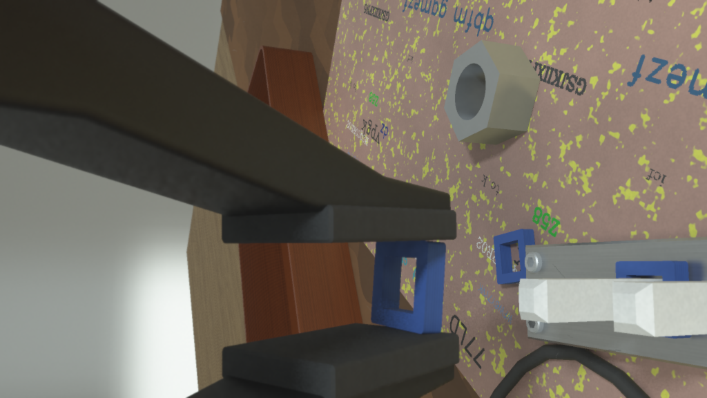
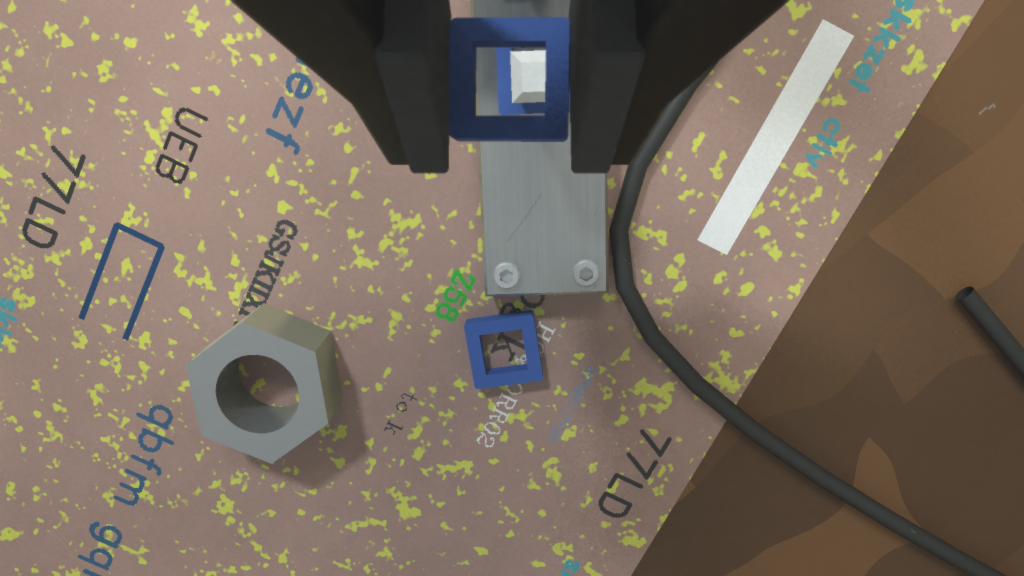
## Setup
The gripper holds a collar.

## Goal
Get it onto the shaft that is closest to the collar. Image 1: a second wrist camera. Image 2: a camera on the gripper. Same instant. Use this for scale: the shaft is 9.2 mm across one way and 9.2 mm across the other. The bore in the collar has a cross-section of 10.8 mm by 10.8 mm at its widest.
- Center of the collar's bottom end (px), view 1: [416, 284]
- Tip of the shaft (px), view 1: [526, 300]
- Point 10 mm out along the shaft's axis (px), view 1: [487, 300]
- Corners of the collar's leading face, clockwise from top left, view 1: [393, 241], [447, 242], [442, 334], [388, 322]
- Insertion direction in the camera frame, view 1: [0.93, 0.04, 0.37]
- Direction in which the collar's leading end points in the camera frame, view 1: [0.84, 0.11, 0.53]
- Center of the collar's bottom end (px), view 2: [511, 83]
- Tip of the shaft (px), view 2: [536, 76]
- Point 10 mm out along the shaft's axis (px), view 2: [535, 78]
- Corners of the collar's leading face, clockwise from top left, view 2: [454, 24], [570, 24], [568, 142], [453, 141]
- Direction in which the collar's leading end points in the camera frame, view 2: [0.09, -0.08, 0.99]
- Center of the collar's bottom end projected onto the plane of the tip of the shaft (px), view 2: [516, 78]
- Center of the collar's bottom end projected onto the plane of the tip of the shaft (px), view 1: [525, 283]

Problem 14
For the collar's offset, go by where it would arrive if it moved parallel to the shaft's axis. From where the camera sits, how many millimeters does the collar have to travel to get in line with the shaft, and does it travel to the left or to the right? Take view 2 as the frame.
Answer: 3.6 mm, to the right

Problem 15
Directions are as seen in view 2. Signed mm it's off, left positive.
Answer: 3.6 mm

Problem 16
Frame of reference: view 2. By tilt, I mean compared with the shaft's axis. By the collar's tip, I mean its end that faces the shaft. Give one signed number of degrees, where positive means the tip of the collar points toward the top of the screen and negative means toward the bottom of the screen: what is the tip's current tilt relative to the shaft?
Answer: -10.7

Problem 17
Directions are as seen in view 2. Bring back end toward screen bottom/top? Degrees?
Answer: Toward screen bottom, 10.7°

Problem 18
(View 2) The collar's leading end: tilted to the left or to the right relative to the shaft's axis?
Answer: Right

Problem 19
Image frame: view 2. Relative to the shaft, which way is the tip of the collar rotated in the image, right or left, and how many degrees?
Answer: Right, 3.2 degrees

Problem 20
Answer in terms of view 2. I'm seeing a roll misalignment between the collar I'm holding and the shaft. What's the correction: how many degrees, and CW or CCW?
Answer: 2.4° CCW

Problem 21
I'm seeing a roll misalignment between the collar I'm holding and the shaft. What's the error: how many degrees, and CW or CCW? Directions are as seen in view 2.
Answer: 2.4° CW

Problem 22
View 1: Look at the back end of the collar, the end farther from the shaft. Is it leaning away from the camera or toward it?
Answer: Toward it

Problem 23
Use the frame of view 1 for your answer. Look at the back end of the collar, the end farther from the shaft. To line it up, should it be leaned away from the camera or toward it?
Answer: Away

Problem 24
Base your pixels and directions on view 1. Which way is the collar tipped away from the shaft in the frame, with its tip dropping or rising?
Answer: dropping

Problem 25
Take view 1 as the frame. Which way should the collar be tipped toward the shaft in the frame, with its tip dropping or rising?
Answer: rising

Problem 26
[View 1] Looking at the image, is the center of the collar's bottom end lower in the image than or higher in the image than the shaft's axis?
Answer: Higher
